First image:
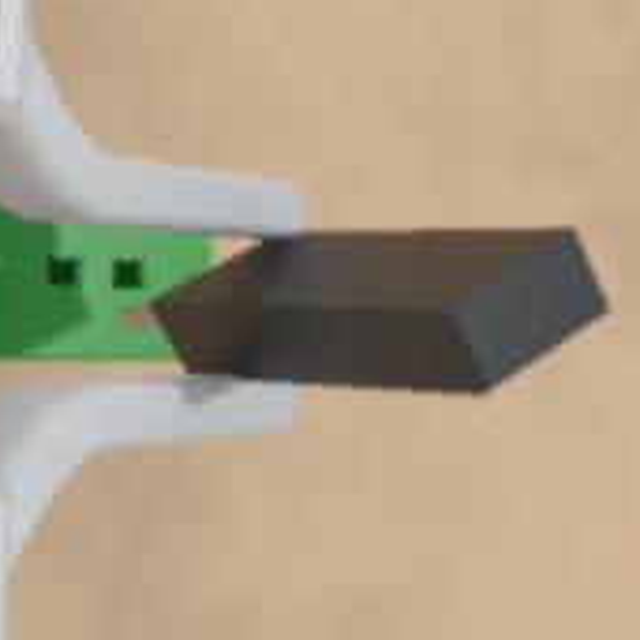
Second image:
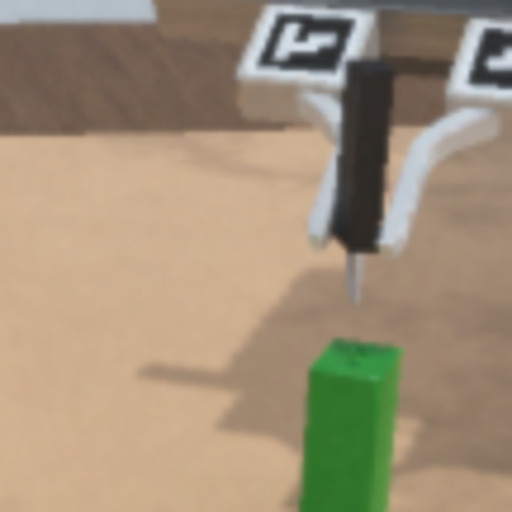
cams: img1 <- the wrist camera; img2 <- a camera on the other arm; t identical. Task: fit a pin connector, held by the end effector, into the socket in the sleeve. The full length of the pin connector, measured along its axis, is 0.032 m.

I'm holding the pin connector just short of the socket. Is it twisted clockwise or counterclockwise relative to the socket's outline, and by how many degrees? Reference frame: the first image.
Counterclockwise, 30 degrees.
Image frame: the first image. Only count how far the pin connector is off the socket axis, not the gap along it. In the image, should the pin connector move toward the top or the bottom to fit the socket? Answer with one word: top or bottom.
top
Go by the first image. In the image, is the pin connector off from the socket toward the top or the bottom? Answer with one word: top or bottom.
bottom
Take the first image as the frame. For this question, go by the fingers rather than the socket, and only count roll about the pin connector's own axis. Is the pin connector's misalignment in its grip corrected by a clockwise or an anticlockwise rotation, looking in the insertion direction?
Clockwise
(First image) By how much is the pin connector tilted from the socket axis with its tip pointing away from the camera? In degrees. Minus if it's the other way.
0
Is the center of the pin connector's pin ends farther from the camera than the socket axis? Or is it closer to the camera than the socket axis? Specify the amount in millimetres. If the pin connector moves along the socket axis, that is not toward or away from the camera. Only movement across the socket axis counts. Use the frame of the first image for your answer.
1 mm closer
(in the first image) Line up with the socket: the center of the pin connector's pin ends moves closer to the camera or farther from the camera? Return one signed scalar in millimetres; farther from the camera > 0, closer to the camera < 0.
1
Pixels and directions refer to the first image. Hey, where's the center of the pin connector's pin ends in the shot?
x=158, y=301
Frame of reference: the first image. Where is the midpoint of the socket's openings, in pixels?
x=97, y=273
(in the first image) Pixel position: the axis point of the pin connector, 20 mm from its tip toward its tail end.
x=374, y=306
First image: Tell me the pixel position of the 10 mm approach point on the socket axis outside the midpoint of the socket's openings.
x=190, y=274
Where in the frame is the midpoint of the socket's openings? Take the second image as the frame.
x=356, y=356
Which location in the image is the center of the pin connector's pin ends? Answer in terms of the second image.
x=351, y=297
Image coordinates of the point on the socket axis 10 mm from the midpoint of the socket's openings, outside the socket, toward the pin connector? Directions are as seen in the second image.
x=361, y=288
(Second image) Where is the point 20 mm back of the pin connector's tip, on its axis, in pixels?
x=362, y=155
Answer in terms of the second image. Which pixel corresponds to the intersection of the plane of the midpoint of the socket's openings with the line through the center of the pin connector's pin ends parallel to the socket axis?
x=347, y=353
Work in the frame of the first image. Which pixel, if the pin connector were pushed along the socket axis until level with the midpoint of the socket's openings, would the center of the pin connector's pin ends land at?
x=81, y=299
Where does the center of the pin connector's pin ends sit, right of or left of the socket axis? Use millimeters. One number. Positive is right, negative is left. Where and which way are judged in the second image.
-1
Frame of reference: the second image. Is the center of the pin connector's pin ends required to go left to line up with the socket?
no
